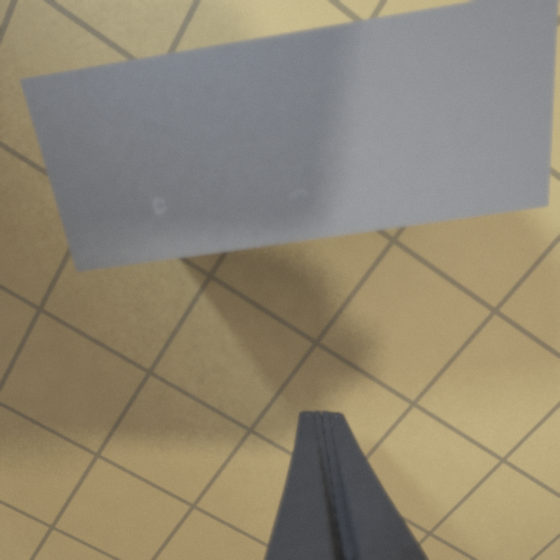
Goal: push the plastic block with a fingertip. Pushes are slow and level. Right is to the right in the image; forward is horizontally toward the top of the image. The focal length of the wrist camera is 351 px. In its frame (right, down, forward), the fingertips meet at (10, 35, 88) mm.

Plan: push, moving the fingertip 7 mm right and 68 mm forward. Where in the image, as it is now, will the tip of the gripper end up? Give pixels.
(363, 125)

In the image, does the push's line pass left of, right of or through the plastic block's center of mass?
Right of it

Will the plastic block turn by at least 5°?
Yes.

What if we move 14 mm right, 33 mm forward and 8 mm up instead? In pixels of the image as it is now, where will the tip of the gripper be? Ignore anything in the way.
(399, 302)

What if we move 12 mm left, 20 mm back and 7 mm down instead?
(274, 463)

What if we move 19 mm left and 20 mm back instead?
(247, 483)
